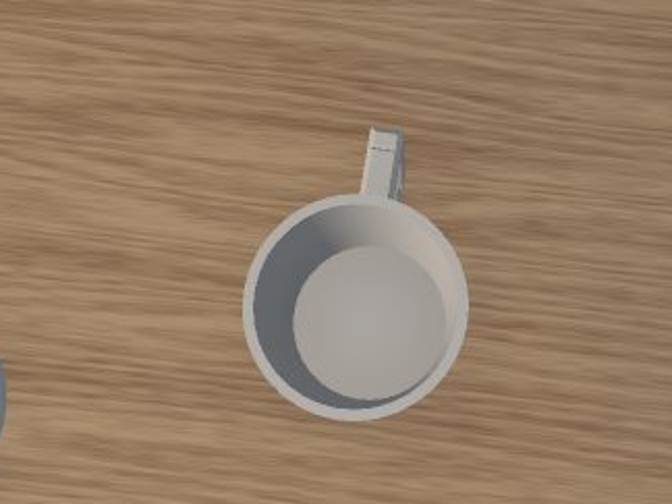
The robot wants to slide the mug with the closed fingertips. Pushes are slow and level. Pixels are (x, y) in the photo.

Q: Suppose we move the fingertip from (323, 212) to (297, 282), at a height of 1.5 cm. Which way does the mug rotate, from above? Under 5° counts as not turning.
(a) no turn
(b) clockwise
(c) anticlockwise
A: c
